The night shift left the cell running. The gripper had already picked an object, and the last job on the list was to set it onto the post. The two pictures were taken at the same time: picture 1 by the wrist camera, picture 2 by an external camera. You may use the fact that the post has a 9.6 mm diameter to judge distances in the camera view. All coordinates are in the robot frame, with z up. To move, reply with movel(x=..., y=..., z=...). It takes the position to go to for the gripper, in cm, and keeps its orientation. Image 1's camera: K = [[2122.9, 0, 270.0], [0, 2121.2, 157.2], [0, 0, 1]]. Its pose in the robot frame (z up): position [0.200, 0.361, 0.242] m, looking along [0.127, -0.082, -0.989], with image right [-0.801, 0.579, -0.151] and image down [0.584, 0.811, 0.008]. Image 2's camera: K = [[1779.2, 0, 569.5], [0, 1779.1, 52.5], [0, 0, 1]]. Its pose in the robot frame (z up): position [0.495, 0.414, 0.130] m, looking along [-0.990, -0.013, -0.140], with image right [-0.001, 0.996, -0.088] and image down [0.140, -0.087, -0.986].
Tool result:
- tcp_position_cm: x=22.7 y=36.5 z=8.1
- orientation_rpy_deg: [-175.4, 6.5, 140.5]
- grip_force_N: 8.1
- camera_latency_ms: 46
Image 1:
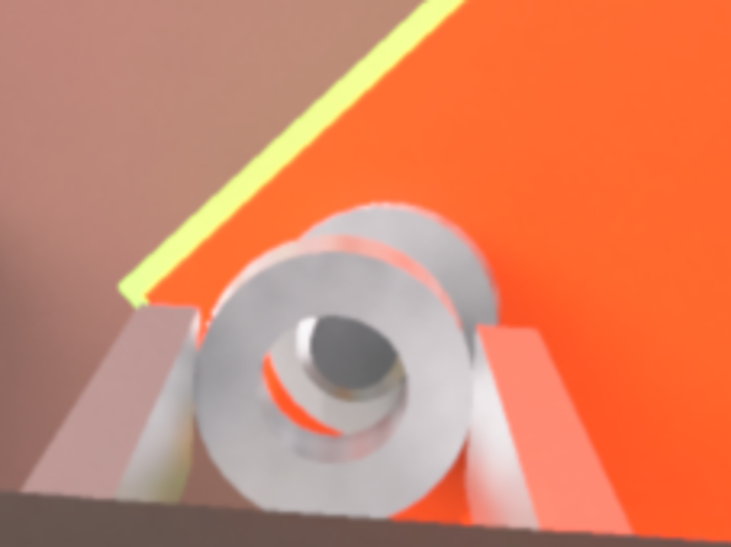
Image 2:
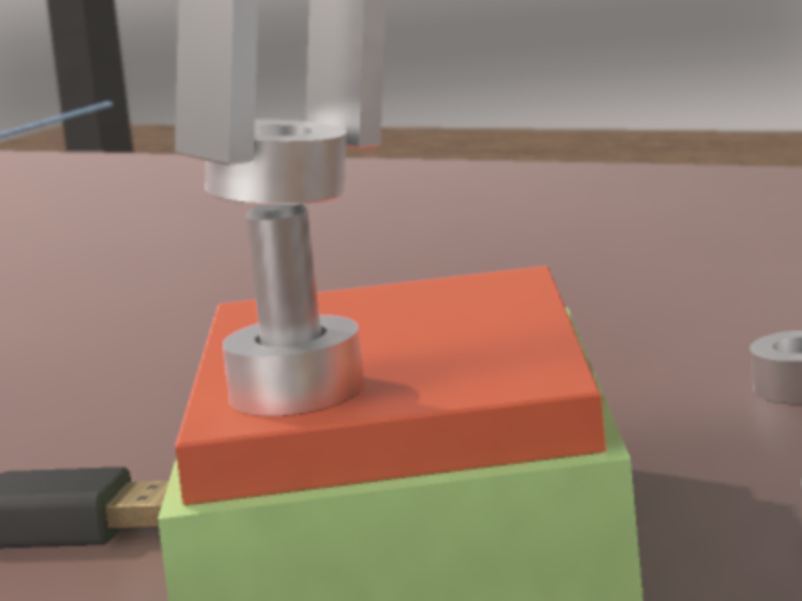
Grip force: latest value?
8.1 N

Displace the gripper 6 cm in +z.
movel(x=22.7, y=36.5, z=14.1)
